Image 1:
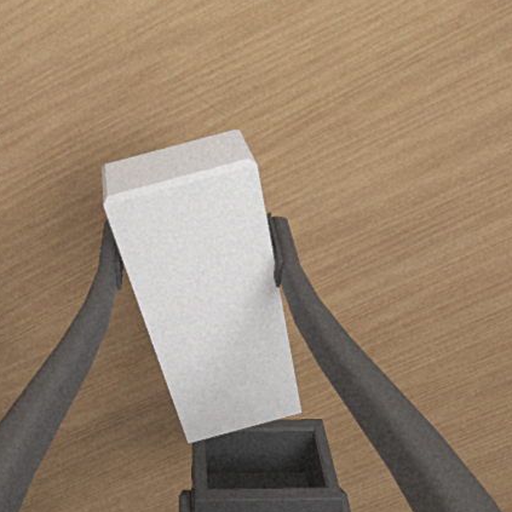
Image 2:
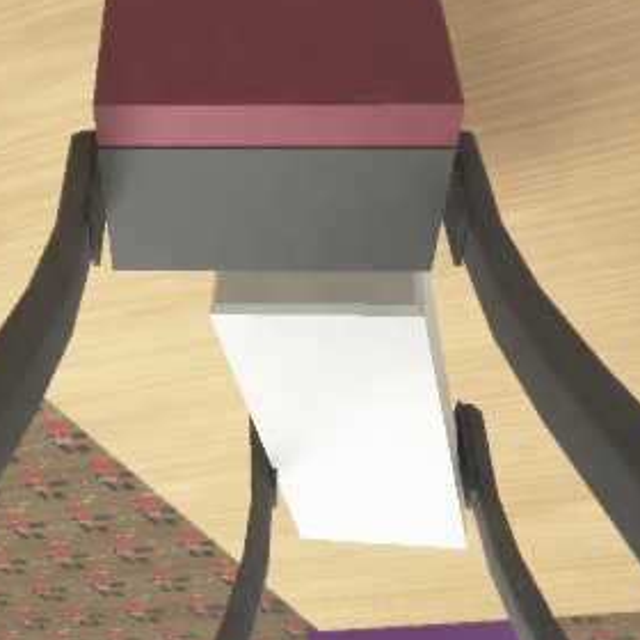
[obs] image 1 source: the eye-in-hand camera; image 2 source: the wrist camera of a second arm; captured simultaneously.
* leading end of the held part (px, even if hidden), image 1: [239, 406]
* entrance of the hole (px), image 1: [262, 456]
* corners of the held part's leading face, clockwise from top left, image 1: [185, 400], [282, 374], [296, 412], [192, 440]
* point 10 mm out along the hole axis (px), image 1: [265, 438]
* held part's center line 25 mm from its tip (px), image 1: [224, 352]
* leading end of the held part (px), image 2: [315, 267]
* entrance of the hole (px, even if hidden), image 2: [267, 196]
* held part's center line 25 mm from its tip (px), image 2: [338, 346]
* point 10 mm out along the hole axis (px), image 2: [266, 236]
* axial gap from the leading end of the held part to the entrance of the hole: 22.1 mm
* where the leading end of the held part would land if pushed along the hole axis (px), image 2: [322, 181]
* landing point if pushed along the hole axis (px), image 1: [235, 448]

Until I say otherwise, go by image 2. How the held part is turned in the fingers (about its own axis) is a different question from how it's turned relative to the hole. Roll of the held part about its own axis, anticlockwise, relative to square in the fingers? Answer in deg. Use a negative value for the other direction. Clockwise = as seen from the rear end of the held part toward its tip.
7

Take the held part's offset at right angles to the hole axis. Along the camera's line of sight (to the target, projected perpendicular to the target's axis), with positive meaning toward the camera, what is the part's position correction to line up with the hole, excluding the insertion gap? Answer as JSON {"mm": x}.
{"mm": 3.5}

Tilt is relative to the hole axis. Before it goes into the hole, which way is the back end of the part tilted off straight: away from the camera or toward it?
The back end is tilted 2° away from the camera.

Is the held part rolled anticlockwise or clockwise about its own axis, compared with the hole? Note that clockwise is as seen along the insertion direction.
anticlockwise

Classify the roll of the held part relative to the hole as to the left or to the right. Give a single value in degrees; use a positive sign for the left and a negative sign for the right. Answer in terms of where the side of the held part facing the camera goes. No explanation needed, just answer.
7

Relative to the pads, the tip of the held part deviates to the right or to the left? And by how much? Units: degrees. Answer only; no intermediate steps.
12° left
